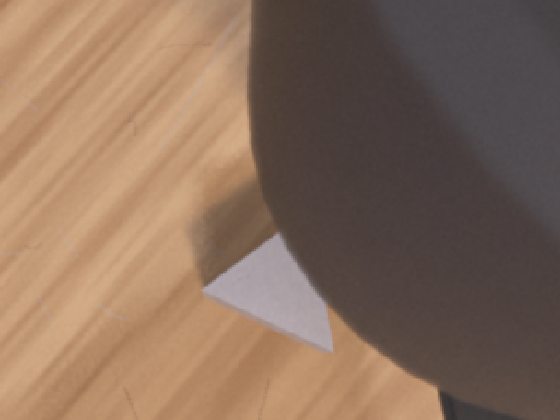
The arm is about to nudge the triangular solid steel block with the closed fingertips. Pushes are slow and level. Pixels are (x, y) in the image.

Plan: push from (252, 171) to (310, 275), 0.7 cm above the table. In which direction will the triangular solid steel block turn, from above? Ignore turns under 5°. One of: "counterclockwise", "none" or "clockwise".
clockwise
